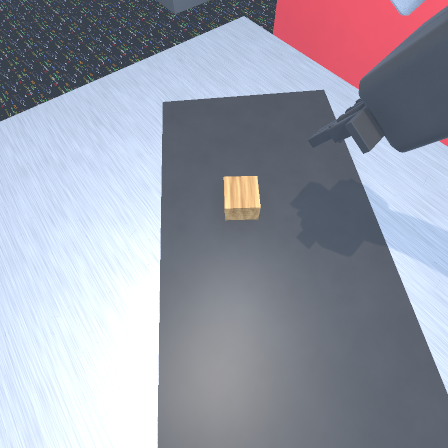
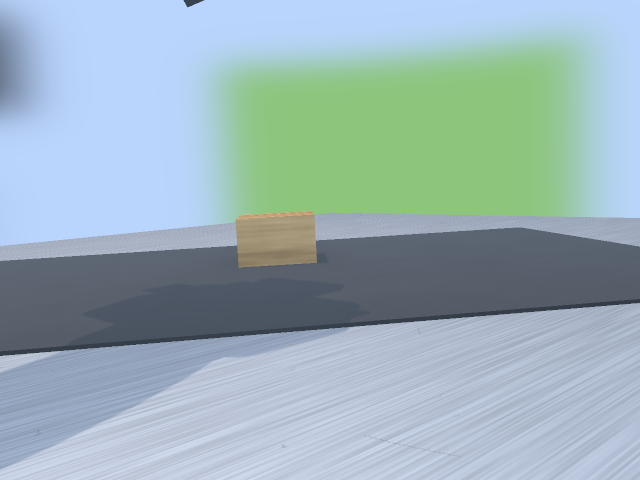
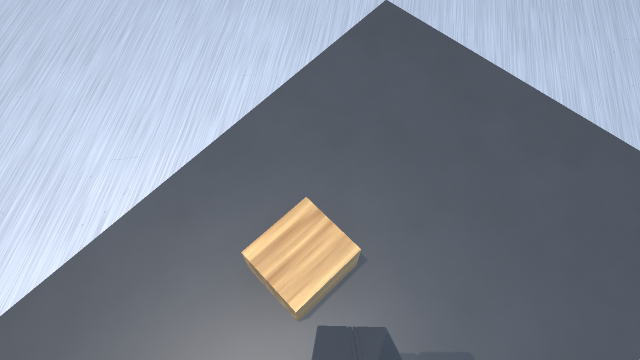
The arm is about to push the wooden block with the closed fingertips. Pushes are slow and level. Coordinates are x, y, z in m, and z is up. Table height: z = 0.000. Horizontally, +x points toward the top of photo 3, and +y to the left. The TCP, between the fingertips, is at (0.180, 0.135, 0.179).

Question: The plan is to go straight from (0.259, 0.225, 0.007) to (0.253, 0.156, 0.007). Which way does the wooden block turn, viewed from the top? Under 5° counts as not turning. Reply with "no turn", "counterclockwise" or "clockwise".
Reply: counterclockwise
